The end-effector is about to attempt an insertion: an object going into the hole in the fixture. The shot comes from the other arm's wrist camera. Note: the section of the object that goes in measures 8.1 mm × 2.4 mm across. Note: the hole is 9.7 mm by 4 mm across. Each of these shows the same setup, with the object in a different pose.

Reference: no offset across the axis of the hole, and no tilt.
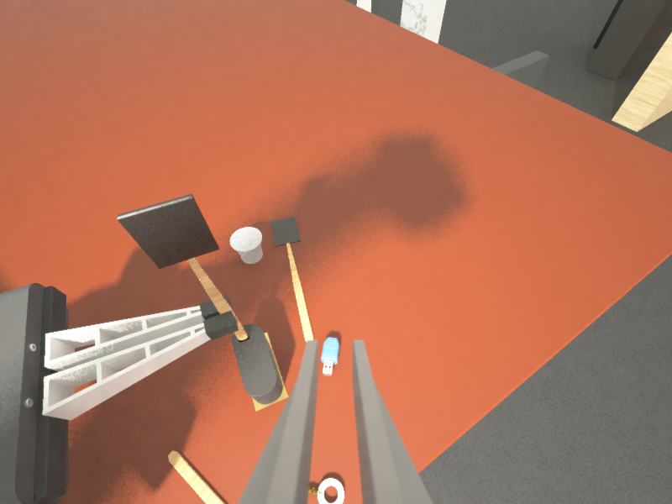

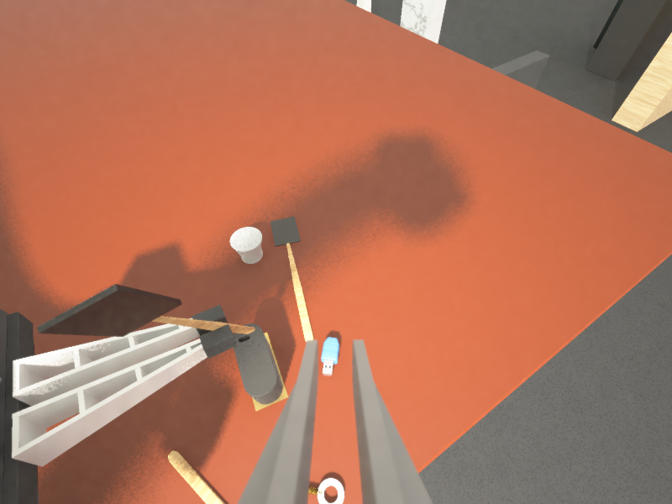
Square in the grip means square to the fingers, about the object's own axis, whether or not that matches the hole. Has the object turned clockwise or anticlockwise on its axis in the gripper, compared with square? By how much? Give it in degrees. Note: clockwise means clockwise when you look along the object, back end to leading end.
6° clockwise

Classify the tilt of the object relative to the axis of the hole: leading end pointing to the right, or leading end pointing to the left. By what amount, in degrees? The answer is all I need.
7° right

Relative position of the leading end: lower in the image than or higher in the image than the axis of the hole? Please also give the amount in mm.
3.3 mm higher

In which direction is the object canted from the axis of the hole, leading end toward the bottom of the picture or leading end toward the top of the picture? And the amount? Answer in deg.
17° up

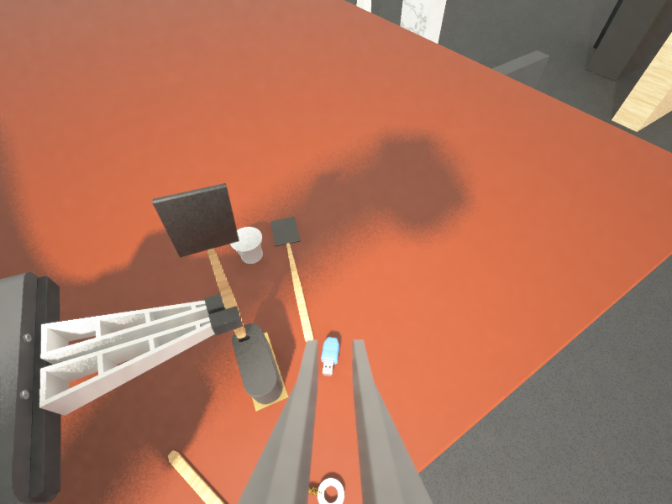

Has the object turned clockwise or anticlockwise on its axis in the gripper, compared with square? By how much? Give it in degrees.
0°

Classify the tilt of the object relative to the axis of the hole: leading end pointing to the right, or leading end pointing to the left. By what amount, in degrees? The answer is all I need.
5° left

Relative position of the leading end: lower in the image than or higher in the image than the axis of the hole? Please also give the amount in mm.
1.0 mm higher

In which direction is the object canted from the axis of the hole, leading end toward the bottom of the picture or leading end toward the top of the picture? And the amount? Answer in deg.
2° down

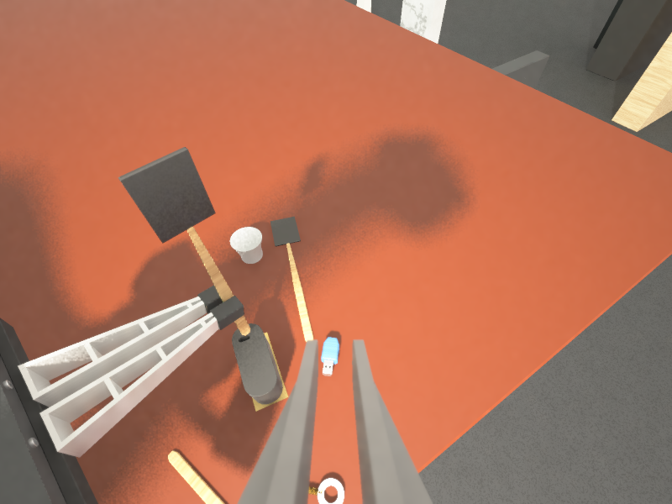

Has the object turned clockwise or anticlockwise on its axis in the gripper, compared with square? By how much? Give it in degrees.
0°

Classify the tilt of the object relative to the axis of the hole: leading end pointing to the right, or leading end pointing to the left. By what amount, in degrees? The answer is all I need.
2° right

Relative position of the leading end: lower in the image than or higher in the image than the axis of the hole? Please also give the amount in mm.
1.7 mm higher

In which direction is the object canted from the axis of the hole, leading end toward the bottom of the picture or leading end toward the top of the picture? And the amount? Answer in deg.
6° down

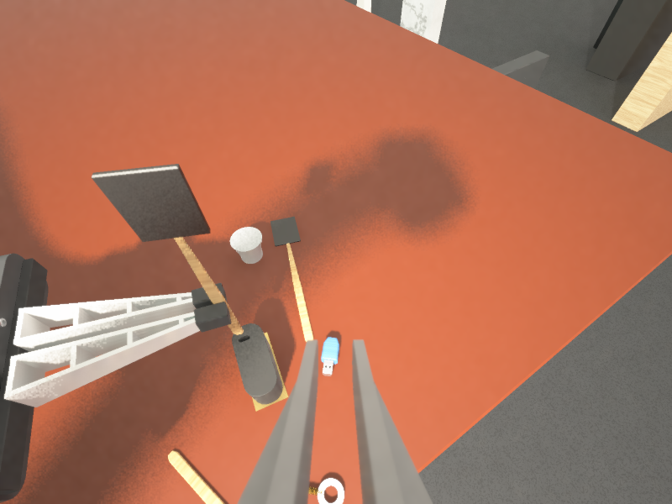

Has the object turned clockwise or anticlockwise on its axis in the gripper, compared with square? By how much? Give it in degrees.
10° clockwise

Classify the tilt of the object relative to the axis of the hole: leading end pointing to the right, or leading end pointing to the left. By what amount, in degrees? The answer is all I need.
0°

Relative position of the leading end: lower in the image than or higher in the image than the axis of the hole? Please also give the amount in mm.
2.5 mm lower

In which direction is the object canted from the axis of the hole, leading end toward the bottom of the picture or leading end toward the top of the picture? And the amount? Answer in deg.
1° down

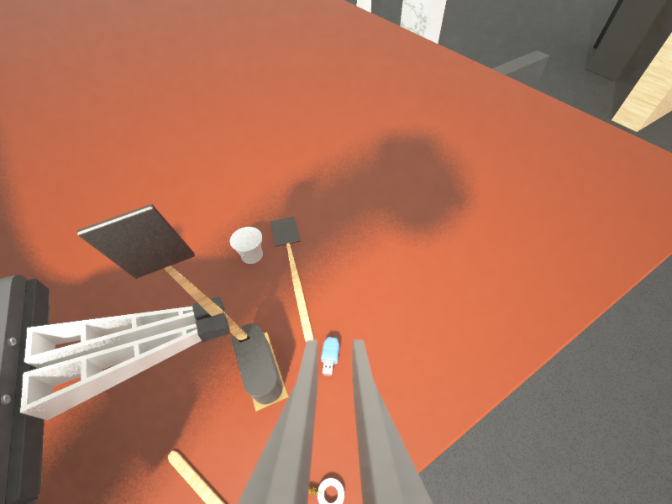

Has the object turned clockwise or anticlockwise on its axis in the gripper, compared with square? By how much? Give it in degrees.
0°

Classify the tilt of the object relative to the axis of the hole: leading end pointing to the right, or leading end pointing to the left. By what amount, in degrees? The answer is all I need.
5° right

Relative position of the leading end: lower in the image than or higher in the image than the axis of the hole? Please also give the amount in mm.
0.3 mm higher

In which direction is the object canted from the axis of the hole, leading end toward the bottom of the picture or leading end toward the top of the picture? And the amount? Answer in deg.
2° up
